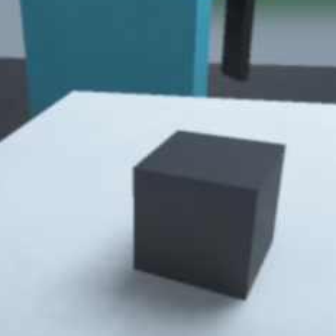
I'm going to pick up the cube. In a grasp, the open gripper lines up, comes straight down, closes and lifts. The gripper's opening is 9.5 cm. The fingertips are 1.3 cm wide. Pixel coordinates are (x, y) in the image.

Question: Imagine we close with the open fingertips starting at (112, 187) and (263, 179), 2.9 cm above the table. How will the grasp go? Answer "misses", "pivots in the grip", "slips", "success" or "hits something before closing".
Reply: slips
